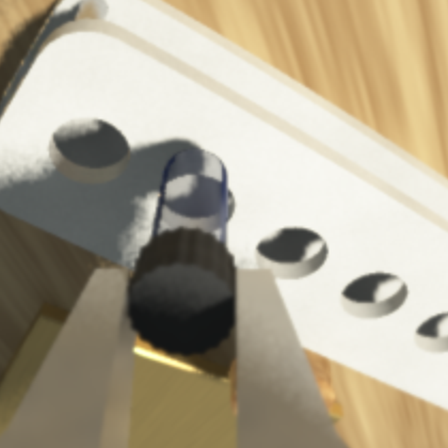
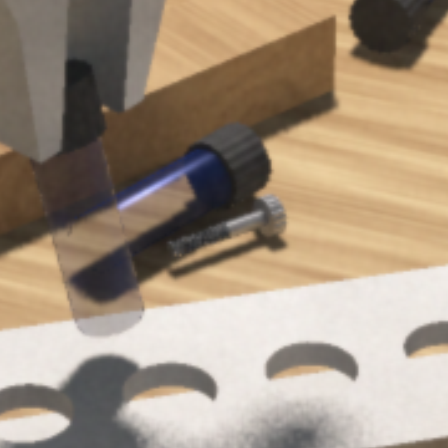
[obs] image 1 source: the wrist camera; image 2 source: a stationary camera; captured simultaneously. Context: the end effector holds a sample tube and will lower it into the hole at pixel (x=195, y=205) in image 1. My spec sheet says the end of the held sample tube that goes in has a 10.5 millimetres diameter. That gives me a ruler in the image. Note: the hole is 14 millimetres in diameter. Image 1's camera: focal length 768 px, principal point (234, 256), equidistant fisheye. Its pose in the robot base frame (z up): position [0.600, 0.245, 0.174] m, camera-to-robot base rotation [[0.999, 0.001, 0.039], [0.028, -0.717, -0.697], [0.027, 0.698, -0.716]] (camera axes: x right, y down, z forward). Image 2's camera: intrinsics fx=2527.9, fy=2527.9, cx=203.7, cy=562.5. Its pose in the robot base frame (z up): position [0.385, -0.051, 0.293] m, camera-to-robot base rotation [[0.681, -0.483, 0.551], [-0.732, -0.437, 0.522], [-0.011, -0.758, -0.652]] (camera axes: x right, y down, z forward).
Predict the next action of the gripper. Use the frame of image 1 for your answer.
Tilt the sample tube's tail end 14 degrees farther from the camera, pivoting on its tip. Move the sample tube 11.9 mm farther from the camera. Then push it straight in.

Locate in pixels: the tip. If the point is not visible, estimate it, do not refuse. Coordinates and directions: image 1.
(195, 176)

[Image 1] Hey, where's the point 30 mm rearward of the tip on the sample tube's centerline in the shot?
(185, 272)

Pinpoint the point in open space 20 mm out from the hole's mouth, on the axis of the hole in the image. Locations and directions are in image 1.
(194, 287)

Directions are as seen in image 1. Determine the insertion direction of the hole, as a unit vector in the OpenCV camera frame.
[-0.03, -0.70, 0.72]

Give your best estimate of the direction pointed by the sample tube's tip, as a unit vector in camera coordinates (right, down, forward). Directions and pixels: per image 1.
[0.00, -0.50, 0.87]

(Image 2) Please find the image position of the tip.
(111, 321)

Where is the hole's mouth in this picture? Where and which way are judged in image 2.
(170, 390)

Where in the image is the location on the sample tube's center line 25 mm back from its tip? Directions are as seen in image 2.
(70, 167)

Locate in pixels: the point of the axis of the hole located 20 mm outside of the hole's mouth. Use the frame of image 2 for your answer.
(167, 277)

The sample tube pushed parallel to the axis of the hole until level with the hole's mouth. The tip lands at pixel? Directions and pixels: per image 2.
(112, 358)

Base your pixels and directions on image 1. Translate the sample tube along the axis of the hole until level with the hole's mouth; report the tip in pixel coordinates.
(196, 151)

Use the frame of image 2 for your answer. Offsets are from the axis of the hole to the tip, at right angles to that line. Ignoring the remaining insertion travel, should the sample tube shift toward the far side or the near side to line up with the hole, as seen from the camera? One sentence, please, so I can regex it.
It should shift toward the near side.

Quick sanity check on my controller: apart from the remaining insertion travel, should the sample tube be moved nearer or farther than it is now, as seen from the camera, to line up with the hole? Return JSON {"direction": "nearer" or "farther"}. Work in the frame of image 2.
{"direction": "nearer"}
